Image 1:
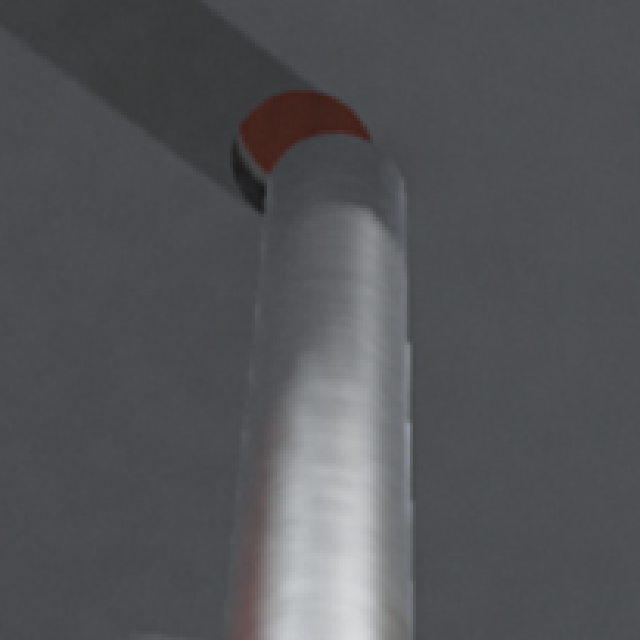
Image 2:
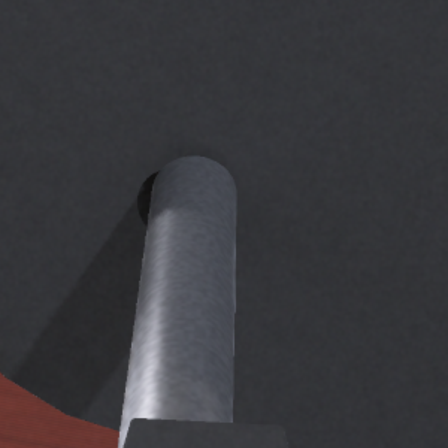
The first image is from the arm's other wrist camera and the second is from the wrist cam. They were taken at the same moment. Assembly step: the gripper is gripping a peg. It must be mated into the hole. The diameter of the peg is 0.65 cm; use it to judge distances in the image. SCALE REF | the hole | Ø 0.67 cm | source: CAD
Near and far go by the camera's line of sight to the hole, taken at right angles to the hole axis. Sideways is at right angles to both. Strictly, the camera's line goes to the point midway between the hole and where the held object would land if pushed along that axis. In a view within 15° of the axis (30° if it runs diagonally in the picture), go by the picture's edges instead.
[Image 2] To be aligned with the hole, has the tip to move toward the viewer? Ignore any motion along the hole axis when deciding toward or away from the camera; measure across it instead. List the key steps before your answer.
Image 2: tip at (194, 193), hole at (179, 207)
Image 1: tip at (335, 195), hole at (302, 158)
Let g be the gap along the axis, d the offset away from image 2's camera, and s the offset to the right in image 2
s ≈ 0.6 mm
In image 2 it looks -1.4 mm out along the axis: 0.53 g + 0.85 d = -1.4
In image 1 it looks 1.7 mm across the axis (right is positive): -0.91 d - 0.42 s = 1.7
Solving: g = 0.8 mm, d = -2.1 mm
So: No

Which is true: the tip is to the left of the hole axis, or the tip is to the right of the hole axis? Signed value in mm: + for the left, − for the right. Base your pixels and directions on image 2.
-0.6

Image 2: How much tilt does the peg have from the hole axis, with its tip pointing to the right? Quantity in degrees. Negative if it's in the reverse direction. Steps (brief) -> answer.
Tip at (194, 193)
20 mm back along its center line: (183, 343)
If it were straight, that would be at (123, 340)
The difference has a component of 54.7 px to the right
At about 15.76 px/mm, that's 54.7 / 15.76 = 3.5 mm
Its tail end leans asin(3.5 / 20) = 10° that way, so its tip points to the left
So: -10

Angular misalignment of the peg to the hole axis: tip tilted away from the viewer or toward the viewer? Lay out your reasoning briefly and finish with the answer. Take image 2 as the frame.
Tip at (194, 193)
20 mm back along its center line: (183, 343)
If it were straight, that would be at (123, 340)
The difference has a component of 20.9 px toward the viewer
At about 12.78 px/mm, that's 20.9 / 12.78 = 1.6 mm
Its tail end leans asin(1.6 / 20) = 5° that way, so its tip points away from the viewer
So: Away
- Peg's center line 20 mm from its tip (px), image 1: (326, 432)
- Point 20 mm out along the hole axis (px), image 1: (292, 296)
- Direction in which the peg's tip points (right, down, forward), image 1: [0.04, -0.38, 0.93]
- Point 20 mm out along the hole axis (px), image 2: (106, 354)
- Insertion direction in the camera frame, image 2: [0.23, -0.37, 0.90]
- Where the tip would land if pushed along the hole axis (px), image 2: (196, 189)
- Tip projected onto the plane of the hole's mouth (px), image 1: (335, 191)
